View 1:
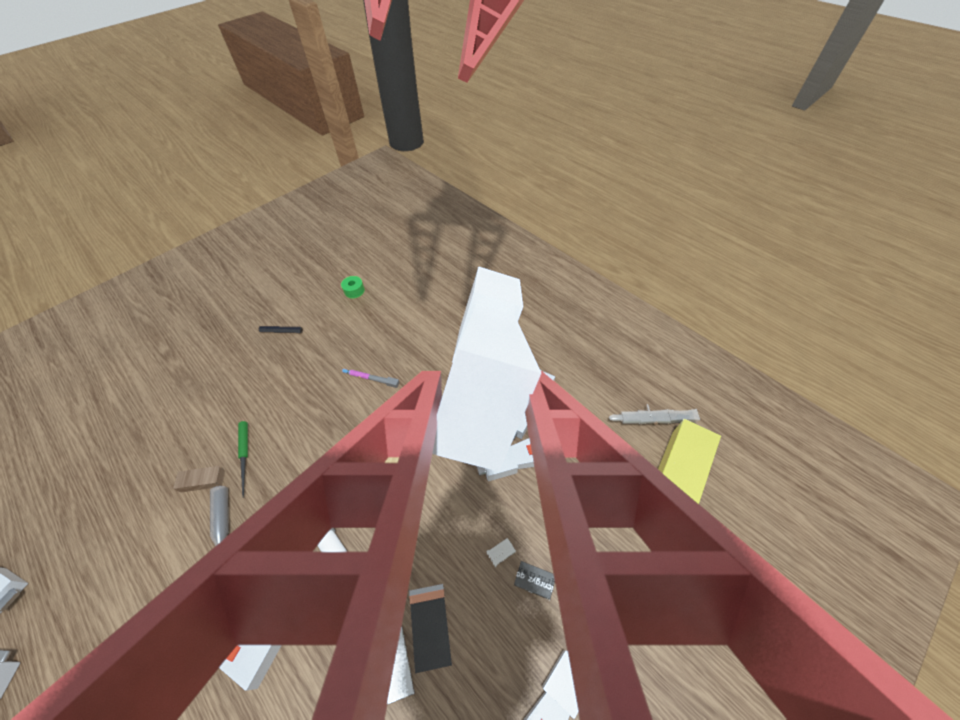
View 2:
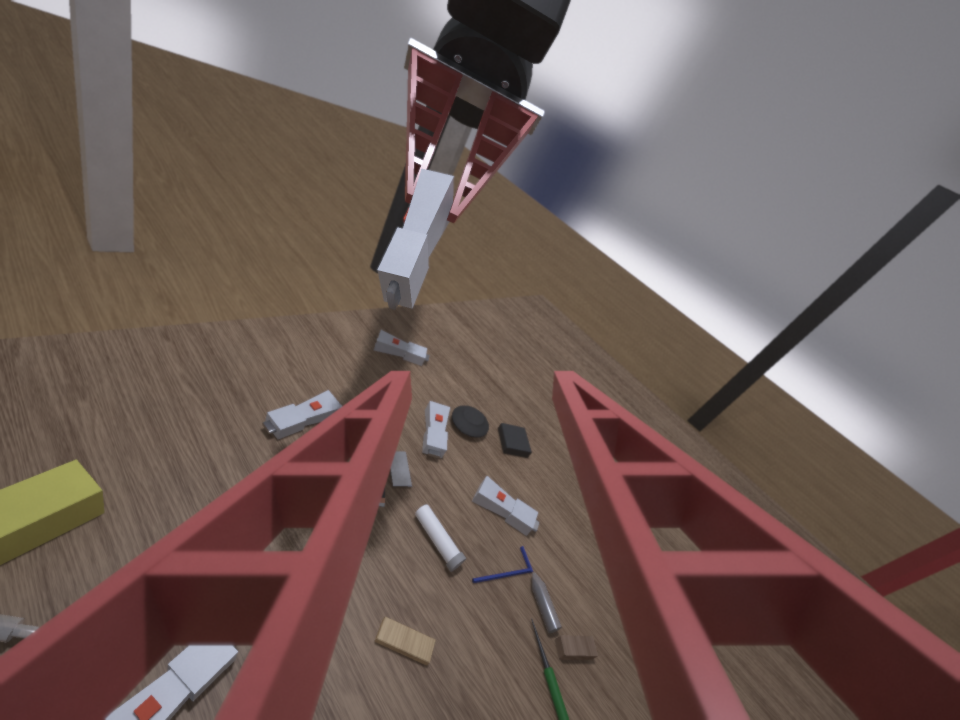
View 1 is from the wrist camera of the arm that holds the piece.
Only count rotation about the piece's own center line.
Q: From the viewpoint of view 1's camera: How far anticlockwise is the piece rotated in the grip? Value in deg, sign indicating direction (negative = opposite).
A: -17.0
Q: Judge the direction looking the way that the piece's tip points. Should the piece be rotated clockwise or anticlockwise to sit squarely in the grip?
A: anticlockwise
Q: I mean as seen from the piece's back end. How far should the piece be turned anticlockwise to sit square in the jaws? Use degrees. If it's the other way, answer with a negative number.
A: 17.0
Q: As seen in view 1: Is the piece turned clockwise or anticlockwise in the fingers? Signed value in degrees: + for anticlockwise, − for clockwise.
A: -17.0
